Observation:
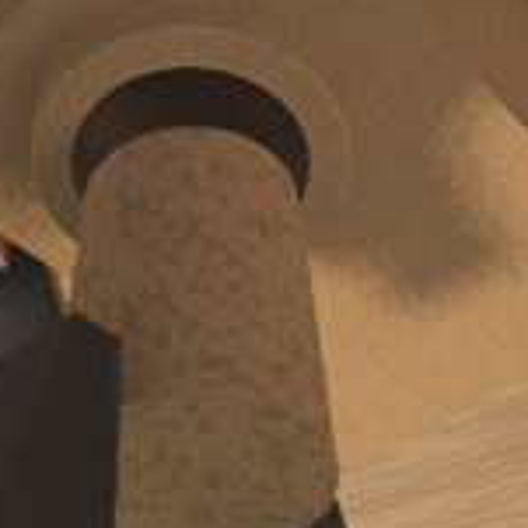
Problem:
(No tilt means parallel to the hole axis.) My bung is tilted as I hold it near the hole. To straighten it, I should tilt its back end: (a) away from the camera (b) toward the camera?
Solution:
b

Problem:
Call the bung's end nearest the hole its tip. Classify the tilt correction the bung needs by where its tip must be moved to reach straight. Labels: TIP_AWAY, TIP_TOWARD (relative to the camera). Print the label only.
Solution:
TIP_AWAY

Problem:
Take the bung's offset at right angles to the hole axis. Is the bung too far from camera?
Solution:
Yes
